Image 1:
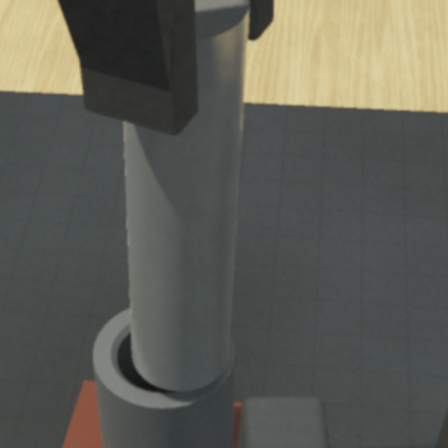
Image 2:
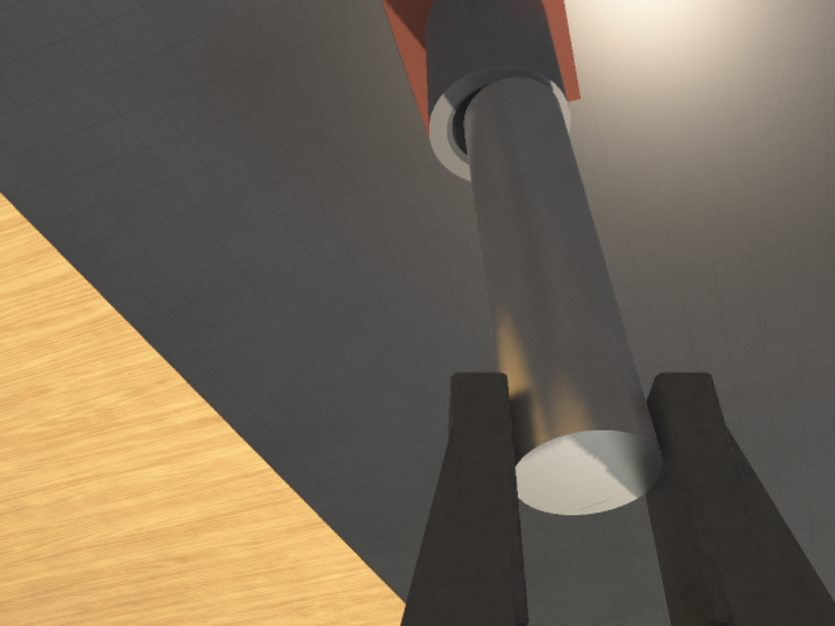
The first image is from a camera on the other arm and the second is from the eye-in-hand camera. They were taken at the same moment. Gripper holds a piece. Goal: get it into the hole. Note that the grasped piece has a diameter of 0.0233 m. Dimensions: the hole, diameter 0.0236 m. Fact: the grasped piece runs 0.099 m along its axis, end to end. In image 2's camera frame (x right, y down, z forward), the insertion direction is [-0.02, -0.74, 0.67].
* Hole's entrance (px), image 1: [164, 352]
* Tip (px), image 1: [180, 352]
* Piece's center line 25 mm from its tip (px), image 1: [181, 282]
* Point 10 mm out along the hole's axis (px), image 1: [162, 324]
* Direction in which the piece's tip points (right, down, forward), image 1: [0.01, 0.66, 0.75]
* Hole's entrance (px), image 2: [499, 128]
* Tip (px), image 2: [512, 121]
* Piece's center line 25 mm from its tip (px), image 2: [525, 184]
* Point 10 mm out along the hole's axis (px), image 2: [503, 153]
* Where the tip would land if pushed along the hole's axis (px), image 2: [510, 108]
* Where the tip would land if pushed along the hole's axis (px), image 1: [180, 366]

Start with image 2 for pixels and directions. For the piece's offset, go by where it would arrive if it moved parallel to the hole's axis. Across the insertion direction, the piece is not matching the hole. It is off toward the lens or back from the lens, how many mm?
Toward the lens, 5.2 mm.

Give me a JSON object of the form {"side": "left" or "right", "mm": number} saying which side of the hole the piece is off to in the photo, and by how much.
{"side": "right", "mm": 3.4}

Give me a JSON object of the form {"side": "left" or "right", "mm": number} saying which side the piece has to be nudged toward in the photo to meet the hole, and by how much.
{"side": "left", "mm": 3.4}

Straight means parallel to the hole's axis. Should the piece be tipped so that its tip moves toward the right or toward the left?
Its tip should move toward the right.

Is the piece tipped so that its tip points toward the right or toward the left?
Its tip points toward the left.

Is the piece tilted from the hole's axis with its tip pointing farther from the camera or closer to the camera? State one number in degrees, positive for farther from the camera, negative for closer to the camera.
1.9

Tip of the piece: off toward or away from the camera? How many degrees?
Away, 1.9°

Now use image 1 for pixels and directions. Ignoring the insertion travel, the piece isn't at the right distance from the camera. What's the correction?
Move it farther from the camera.
